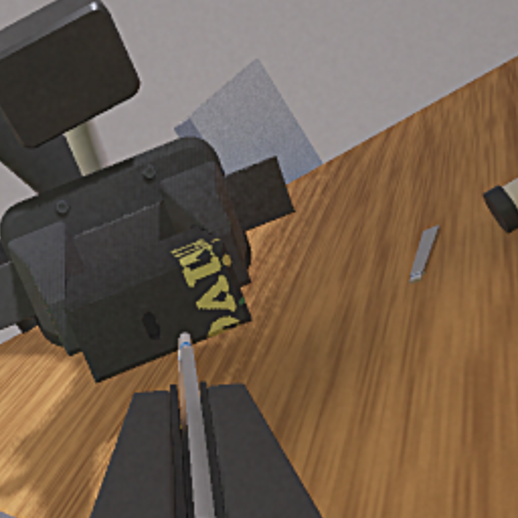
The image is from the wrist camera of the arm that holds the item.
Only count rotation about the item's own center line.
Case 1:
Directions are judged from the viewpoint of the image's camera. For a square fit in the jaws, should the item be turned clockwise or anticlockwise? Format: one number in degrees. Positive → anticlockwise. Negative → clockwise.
9
